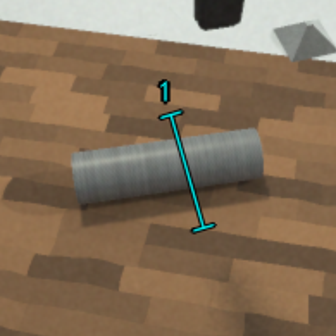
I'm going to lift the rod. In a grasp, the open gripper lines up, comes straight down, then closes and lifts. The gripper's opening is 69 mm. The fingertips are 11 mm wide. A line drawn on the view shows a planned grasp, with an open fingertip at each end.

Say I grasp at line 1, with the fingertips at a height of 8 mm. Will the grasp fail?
No.
